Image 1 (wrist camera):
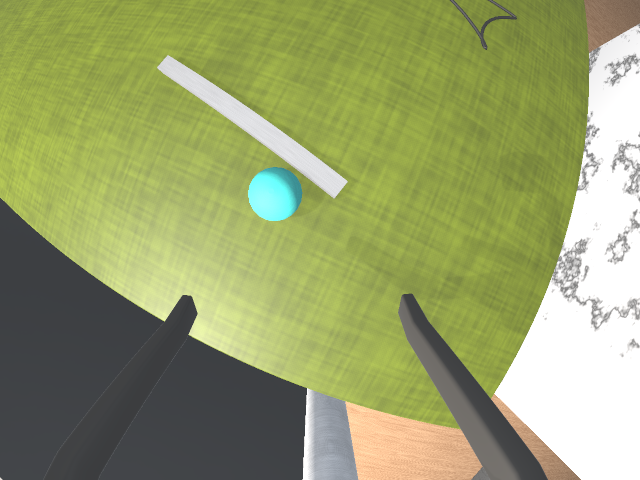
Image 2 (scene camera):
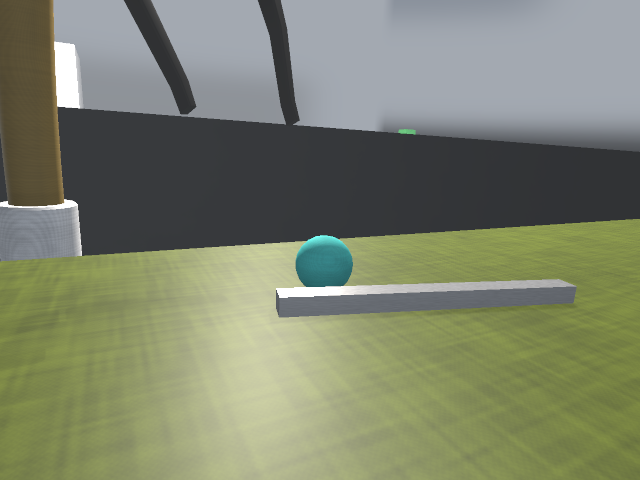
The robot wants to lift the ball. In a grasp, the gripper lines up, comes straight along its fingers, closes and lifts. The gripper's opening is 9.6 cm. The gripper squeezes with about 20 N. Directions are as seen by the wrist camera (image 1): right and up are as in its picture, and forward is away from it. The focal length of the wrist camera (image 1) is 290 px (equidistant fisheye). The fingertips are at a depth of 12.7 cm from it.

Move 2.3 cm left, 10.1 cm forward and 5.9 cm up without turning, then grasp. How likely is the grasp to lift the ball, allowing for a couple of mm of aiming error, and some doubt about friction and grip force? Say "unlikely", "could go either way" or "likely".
likely
